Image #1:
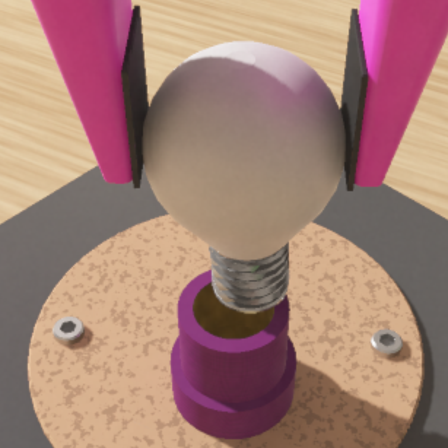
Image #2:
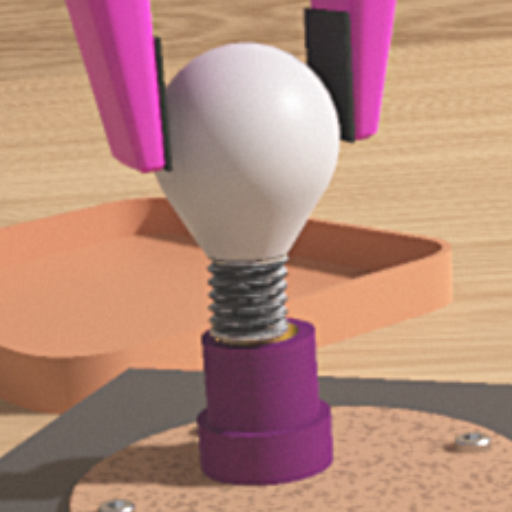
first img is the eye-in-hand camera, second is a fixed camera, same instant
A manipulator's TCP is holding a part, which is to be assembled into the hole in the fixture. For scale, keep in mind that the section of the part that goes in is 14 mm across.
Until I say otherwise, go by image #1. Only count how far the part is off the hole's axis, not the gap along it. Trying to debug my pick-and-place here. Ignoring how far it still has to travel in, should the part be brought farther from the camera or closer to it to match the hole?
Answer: Closer
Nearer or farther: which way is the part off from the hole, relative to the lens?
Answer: Farther
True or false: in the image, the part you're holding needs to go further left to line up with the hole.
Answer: True
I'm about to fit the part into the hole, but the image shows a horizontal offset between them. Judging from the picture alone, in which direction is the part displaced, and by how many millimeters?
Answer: Right, 3.1 mm.
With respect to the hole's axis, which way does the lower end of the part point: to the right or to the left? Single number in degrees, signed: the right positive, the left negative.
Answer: 3
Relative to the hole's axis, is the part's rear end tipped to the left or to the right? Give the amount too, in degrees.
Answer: left, 3 degrees
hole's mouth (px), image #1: (233, 307)
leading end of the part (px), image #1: (251, 285)
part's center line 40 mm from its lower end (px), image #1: (242, 103)
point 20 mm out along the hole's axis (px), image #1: (233, 226)
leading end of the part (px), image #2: (248, 332)
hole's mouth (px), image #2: (257, 332)
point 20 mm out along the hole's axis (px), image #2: (249, 218)
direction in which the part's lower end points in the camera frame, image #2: [0.05, 0.92, 0.38]
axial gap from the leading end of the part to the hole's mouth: 1.5 mm
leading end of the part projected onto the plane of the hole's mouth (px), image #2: (249, 340)
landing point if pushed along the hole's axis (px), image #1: (251, 290)
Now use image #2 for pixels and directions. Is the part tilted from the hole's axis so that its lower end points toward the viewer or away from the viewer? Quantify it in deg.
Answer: toward, 1 degree
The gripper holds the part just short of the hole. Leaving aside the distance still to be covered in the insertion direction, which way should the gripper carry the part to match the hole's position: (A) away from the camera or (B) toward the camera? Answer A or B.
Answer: A
